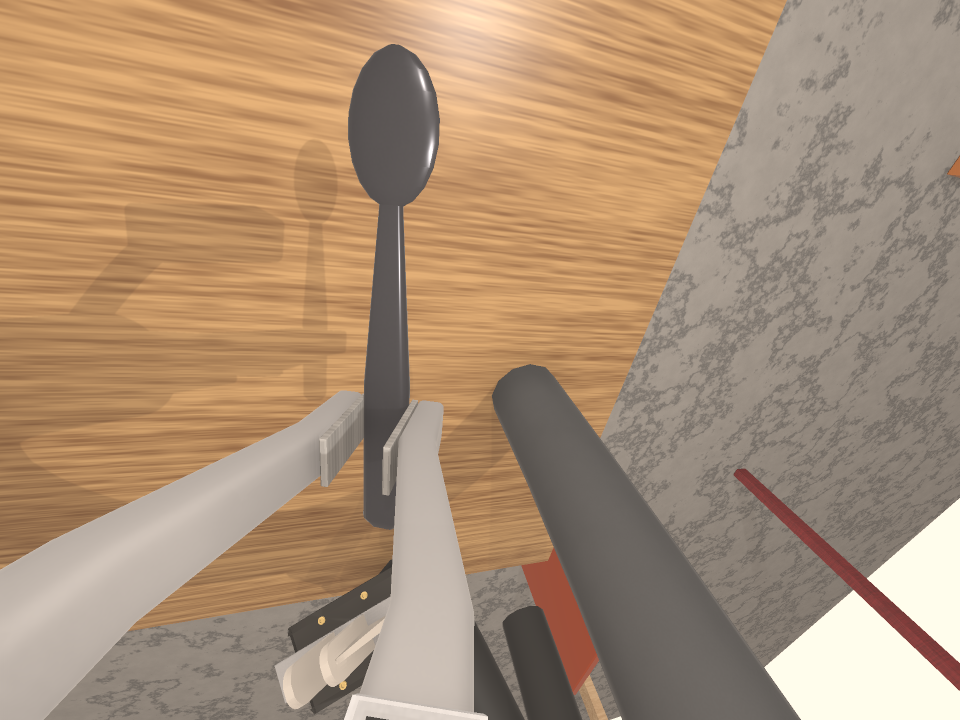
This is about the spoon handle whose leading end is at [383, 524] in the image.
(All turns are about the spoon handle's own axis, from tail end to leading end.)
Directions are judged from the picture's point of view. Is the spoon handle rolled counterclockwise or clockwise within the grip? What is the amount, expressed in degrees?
5 degrees clockwise
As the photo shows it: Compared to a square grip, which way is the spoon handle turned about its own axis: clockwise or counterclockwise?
clockwise
